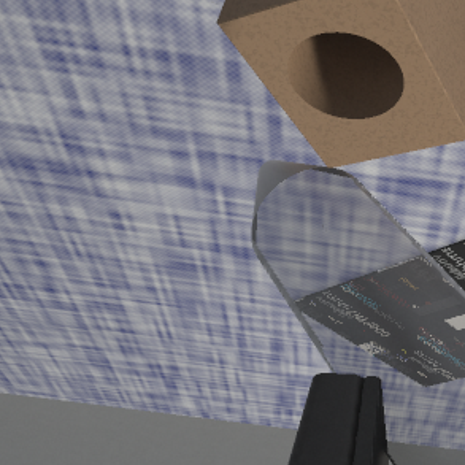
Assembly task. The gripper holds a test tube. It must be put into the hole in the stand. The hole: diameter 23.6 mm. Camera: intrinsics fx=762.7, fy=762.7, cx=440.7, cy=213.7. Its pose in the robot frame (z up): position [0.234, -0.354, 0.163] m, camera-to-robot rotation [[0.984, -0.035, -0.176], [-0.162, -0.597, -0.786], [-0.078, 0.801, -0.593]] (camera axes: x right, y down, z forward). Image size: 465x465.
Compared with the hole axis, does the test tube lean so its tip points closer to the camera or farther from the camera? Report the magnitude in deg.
Farther, 29°
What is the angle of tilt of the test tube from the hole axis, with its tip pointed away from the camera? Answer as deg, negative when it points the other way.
29
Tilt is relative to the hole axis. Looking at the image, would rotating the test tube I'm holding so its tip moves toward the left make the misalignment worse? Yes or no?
Yes
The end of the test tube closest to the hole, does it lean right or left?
It leans left.
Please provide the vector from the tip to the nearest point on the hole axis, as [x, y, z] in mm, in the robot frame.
[11.0, 1.1, 0.0]
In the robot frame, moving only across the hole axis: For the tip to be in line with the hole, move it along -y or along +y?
+y
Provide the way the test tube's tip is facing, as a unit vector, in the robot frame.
[-0.61, -0.18, -0.77]
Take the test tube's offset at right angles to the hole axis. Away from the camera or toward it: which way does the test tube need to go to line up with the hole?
toward
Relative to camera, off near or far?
Far
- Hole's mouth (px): [345, 78]
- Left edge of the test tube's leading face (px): [258, 172]
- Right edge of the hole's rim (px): [402, 93]
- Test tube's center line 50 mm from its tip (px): [399, 332]
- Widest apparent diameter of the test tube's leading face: 29 px
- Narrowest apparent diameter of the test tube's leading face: 24 px
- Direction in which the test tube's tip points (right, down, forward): [-0.52, -0.49, 0.70]
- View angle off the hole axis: 45°
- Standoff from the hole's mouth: 23.2 mm
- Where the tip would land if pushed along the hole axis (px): [295, 85]
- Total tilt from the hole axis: 40°
